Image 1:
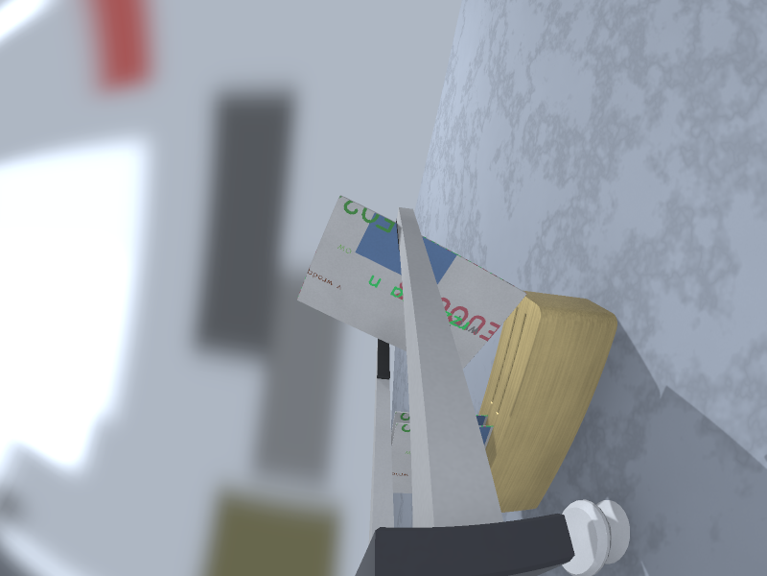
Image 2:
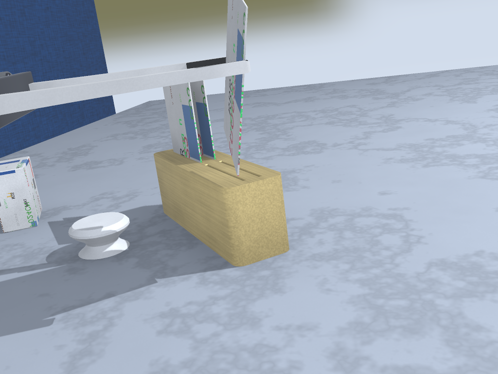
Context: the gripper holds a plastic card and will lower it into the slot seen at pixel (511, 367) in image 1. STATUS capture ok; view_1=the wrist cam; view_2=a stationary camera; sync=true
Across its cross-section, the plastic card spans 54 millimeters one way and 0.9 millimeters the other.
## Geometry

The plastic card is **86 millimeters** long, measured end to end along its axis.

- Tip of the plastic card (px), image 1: (490, 337)
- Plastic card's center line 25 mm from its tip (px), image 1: (444, 314)
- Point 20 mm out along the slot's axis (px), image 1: (473, 365)
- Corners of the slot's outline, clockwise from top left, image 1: (524, 316), (525, 317), (498, 412), (497, 410)
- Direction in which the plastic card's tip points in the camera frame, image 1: [0.89, 0.43, 0.12]
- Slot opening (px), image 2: (223, 171)
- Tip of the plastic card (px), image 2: (230, 150)
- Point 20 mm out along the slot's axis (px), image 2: (219, 138)
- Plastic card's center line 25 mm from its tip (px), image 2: (232, 109)
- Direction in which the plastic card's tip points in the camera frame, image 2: [-0.06, 0.84, 0.55]
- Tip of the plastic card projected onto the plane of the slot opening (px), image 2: (234, 176)
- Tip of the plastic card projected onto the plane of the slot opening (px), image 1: (519, 339)

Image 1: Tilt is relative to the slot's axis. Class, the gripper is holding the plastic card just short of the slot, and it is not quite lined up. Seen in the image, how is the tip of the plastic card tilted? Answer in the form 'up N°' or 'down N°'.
down 19°

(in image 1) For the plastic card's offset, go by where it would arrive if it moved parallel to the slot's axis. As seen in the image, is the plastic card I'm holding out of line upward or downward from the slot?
upward

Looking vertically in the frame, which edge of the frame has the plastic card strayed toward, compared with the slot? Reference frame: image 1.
The top edge

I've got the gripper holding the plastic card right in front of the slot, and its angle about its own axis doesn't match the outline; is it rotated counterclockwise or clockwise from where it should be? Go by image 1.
It's rotated 18° clockwise from where it should be.

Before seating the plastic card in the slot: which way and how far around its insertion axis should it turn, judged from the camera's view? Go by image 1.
counterclockwise 18°

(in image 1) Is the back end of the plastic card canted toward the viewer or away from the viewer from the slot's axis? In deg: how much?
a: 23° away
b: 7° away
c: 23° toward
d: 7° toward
d

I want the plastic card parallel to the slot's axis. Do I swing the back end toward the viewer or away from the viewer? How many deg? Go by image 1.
7° away

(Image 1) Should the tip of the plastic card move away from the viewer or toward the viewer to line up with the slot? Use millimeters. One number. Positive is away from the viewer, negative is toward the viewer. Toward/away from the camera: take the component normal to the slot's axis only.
6.4

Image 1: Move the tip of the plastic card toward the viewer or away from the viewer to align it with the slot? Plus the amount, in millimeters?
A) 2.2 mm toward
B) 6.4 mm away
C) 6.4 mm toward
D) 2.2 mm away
B

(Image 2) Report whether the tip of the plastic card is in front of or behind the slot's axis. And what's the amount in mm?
13.8 mm in front

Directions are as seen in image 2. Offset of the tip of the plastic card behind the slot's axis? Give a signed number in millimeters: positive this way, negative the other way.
-13.8
